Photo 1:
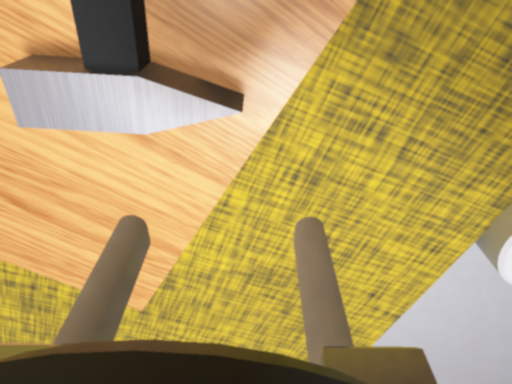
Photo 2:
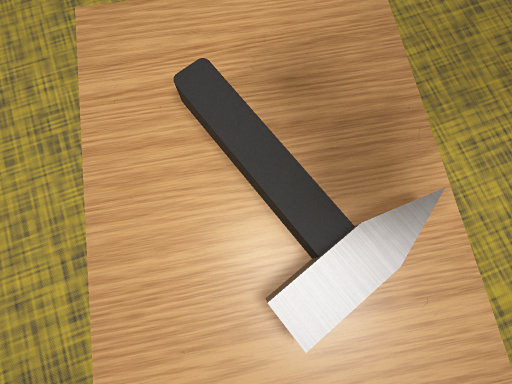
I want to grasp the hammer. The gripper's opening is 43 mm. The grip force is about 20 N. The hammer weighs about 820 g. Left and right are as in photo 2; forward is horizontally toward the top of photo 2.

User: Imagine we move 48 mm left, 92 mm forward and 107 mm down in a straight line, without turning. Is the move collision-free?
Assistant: Yes.
